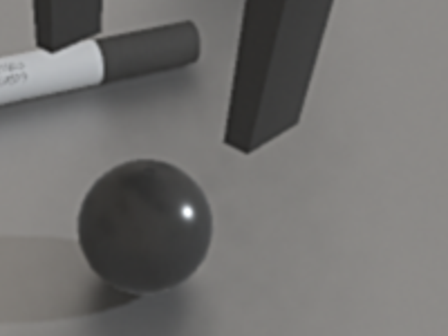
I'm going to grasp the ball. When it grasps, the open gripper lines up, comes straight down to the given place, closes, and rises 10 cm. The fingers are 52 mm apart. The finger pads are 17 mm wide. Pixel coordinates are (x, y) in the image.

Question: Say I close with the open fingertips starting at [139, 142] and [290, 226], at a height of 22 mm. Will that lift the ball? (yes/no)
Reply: no
